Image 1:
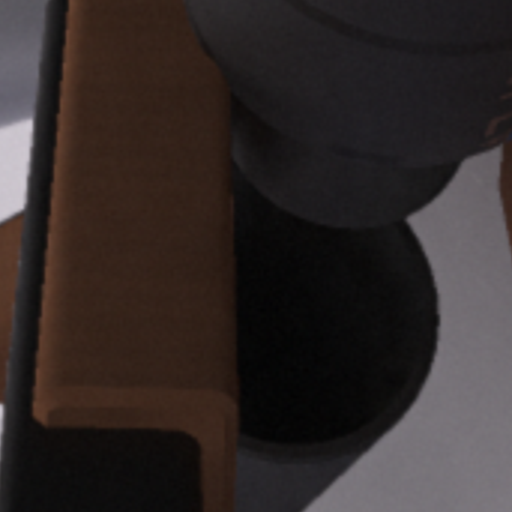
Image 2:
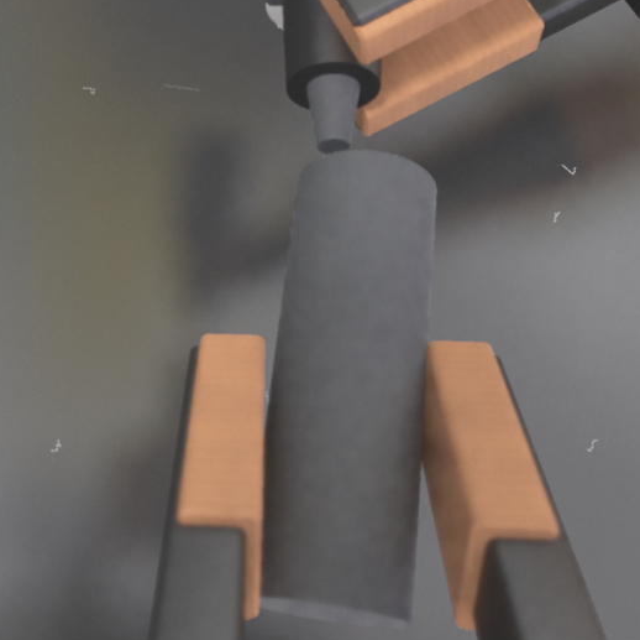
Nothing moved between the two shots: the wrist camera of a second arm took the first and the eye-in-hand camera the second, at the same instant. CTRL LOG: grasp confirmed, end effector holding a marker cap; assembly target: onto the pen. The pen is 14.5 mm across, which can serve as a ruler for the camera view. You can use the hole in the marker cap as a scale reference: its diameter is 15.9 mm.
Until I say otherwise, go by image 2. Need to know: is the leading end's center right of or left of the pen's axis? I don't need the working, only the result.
Right
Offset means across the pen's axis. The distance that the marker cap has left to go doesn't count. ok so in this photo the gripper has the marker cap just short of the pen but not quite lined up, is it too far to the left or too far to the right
too far to the right
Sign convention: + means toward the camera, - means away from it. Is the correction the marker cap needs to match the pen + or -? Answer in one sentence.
The correction is -.
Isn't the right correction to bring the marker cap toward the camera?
No
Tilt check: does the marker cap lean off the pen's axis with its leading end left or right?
Right
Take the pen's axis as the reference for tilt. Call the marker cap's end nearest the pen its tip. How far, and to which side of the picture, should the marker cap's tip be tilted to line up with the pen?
6° to the left
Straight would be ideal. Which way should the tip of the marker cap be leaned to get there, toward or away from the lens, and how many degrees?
Toward the lens, 5°
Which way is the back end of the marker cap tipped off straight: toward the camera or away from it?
The back end is tipped toward the camera.
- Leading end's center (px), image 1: x=287, y=300
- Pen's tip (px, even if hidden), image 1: x=321, y=182
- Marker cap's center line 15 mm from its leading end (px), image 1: x=238, y=366
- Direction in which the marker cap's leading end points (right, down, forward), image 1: [0.14, -0.49, -0.86]
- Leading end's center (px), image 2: x=366, y=186
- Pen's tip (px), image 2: x=333, y=146
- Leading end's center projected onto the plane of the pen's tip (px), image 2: x=365, y=140
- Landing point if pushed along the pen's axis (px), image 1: x=301, y=254
